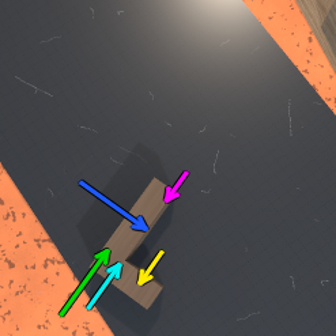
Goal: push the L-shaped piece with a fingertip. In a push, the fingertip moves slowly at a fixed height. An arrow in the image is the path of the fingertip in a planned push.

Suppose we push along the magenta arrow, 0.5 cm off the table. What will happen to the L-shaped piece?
It slides along with almost no turn.

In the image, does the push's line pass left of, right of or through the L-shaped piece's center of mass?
Through it

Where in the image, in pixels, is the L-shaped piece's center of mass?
(135, 245)
